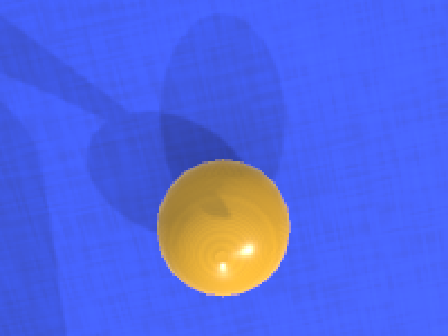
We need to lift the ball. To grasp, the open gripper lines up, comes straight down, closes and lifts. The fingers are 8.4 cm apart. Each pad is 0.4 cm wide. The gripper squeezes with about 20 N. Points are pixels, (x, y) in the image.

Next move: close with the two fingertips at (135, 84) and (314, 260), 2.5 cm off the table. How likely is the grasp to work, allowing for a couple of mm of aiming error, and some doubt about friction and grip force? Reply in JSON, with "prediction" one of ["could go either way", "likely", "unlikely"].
{"prediction": "unlikely"}
